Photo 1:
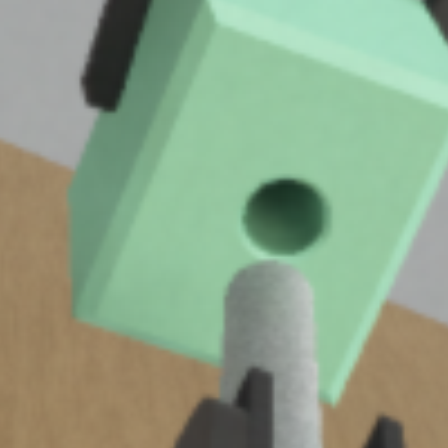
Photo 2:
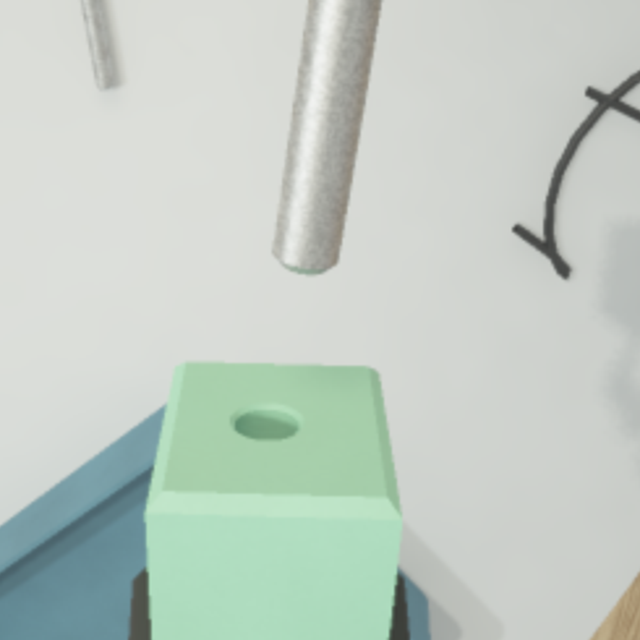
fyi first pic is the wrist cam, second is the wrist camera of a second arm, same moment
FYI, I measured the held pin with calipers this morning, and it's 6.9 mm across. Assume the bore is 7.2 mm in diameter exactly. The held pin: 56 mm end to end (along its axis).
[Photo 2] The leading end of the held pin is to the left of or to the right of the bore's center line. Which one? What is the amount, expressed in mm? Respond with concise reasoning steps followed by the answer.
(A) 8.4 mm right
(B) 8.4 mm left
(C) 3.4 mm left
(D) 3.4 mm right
Tip at (303, 266), bore at (267, 421)
Gap along the axis ≈ 18.4 mm
Pushed straight in, it lands at (297, 421)
Its miss has a component of 30.5 px to the right
Scale that way ≈ 9.06 px/mm
Offset = 30.5 / 9.06 = 3.4 mm
Answer: D

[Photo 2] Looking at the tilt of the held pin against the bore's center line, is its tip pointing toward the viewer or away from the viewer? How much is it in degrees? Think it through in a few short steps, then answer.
If it were straight, the held pin would be seen about 68° from end-on
It's seen about 68° from end-on
Its back end leans 68 - 68 = 0°
Answer: 0 degrees
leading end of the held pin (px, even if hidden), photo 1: (269, 296)
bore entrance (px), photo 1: (284, 220)
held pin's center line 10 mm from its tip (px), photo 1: (269, 345)
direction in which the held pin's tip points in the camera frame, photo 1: [0.00, -0.31, 0.95]
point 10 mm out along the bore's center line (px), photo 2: (269, 339)
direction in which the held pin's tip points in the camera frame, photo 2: [-0.12, 0.85, 0.50]
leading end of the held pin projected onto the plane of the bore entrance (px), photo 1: (247, 209)

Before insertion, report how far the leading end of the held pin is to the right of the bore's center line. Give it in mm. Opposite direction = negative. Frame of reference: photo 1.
-2.8

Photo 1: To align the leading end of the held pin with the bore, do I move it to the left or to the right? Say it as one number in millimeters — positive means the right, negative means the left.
2.8
